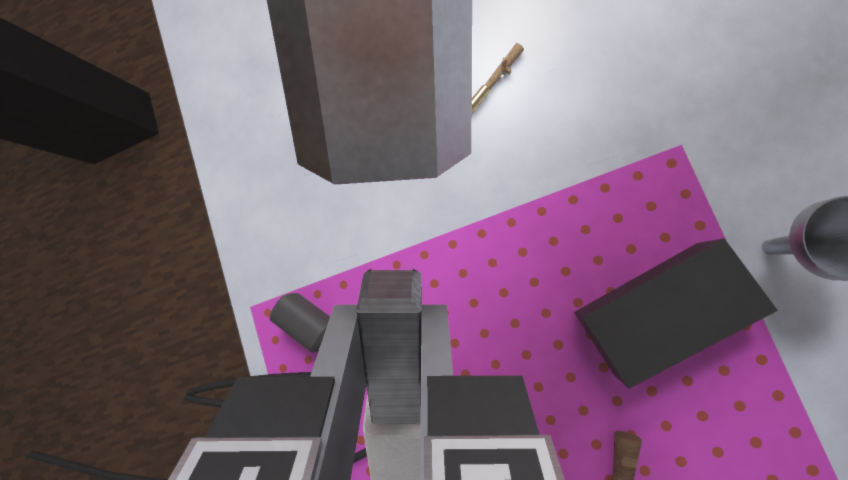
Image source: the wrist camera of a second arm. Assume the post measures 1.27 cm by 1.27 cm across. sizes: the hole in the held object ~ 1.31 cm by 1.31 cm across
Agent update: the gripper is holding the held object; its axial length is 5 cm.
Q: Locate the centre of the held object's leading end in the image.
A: [386, 160]

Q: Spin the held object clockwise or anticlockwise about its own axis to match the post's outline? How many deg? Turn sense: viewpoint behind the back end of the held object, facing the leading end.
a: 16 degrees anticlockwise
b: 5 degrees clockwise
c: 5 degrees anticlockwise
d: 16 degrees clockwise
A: b

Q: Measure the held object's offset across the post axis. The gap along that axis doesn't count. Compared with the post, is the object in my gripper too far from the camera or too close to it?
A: It's too far from the camera.

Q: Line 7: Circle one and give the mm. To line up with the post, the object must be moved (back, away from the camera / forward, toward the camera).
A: Forward, toward the camera, 4 mm

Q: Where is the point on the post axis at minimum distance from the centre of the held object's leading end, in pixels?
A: [383, 171]

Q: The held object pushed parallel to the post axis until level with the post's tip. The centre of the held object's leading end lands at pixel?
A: [392, 269]

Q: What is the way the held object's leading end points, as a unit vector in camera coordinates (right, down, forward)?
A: [0.04, 0.90, 0.43]

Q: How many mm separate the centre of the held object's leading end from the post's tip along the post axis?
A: 25 mm

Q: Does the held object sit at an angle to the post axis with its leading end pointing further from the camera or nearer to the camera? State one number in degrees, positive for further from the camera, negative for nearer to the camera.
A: -9

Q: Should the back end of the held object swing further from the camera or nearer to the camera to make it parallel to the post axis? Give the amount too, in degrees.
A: nearer, 9 degrees

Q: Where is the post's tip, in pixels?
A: [390, 283]

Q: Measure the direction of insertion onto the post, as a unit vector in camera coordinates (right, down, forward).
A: [-0.01, 0.82, 0.57]

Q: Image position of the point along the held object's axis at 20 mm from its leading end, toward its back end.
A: [374, 32]
